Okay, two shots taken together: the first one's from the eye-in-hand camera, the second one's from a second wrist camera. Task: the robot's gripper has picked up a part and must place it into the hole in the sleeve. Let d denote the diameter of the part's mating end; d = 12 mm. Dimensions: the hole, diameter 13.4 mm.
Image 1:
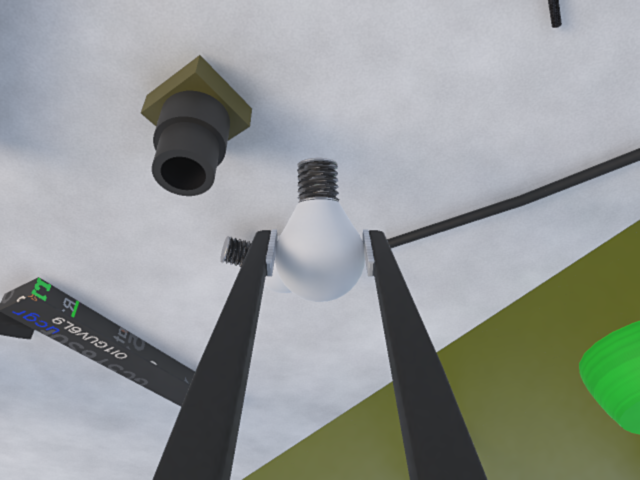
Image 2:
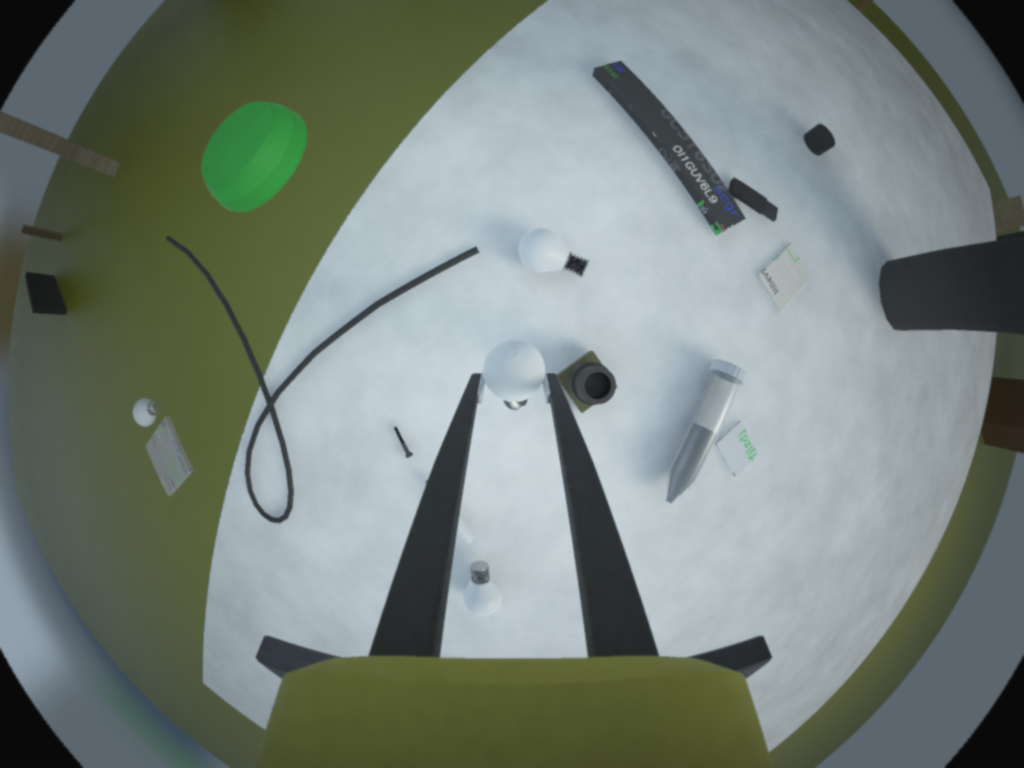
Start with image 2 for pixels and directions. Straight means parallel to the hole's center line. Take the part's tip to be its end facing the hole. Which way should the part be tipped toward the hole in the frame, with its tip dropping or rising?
rising

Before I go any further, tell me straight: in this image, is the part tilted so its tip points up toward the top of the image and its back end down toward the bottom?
No

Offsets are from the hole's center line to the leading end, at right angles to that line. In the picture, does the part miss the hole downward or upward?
It misses downward in the picture.

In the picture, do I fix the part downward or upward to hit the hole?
Fix it upward in the picture.

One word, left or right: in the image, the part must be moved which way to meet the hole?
right

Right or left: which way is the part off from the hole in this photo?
It's off to the left.
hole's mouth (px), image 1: [183, 173]
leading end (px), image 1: [317, 163]
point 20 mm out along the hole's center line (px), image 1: [172, 222]
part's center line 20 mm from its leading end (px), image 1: [319, 232]
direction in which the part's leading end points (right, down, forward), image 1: [-0.03, -0.99, 0.16]
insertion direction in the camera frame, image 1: [-0.01, -0.75, 0.66]
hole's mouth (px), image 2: [598, 385]
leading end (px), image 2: [515, 399]
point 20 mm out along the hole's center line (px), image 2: [608, 389]
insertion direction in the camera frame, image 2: [0.01, -0.06, 1.00]
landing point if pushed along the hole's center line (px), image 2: [515, 398]
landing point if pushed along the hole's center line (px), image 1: [317, 156]

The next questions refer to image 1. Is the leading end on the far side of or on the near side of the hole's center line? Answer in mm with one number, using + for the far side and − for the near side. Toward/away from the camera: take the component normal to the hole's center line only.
-13

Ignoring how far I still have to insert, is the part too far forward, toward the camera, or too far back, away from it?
It's too far forward.
